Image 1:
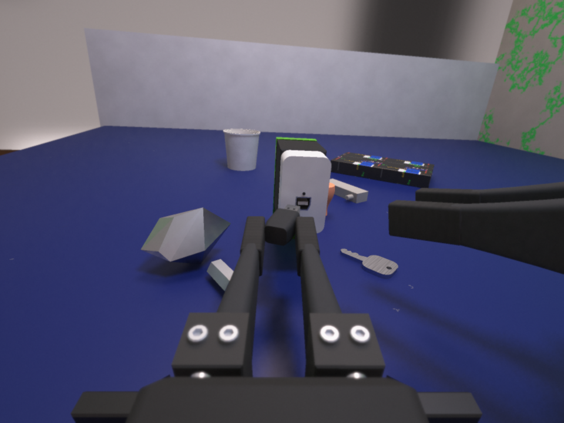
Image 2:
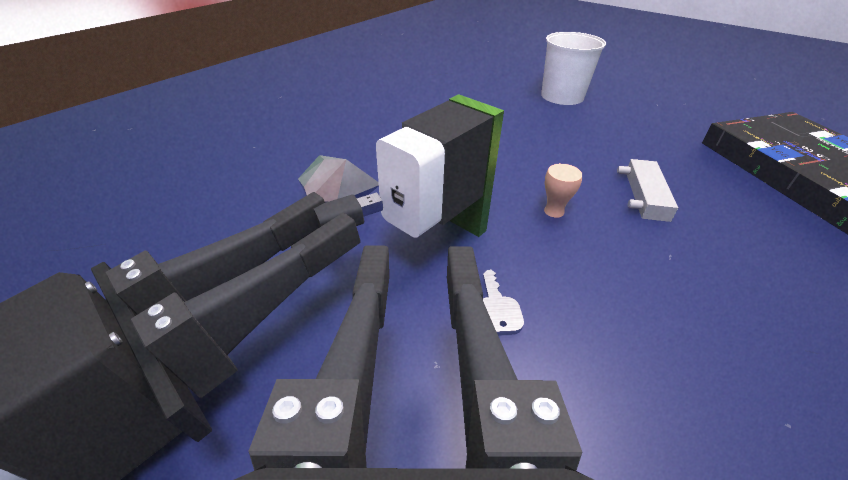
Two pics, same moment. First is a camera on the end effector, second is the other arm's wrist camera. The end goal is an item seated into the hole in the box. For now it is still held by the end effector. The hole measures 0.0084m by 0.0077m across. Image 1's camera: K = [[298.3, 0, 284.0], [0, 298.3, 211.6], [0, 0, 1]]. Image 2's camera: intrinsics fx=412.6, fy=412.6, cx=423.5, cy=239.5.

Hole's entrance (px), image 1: (303, 203)
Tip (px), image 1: (293, 210)
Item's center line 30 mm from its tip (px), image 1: (277, 232)
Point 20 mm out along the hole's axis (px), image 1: (307, 216)
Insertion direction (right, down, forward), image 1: [-0.08, -0.38, 0.92]
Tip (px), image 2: (380, 201)
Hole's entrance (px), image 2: (397, 197)
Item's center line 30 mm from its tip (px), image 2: (325, 219)
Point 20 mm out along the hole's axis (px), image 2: (369, 215)
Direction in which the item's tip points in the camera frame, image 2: [0.90, -0.32, 0.29]
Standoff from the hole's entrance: 6.2 mm
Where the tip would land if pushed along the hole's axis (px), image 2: (389, 196)
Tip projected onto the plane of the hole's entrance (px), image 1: (292, 206)
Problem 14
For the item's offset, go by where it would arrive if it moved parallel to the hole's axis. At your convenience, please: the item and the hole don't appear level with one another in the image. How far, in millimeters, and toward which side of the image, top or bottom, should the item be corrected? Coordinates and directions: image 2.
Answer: Toward the bottom, 2.8 mm
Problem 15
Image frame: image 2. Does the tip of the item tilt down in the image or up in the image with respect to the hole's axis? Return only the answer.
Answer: Down
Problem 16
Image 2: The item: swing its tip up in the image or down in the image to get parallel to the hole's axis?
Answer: Up
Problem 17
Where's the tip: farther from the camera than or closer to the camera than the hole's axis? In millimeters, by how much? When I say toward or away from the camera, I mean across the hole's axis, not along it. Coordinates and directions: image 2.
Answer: Farther, 6.2 mm
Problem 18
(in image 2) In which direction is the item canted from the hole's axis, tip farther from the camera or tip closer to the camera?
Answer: Closer
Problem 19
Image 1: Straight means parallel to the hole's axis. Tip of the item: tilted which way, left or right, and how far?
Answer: 22° to the right
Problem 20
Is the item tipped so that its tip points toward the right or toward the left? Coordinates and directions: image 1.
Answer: Its tip points toward the right.
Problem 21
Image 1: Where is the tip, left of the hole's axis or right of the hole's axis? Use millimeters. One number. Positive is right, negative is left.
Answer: -6.8
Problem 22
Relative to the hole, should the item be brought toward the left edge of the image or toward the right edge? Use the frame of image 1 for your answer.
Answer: It should be brought toward the right edge.
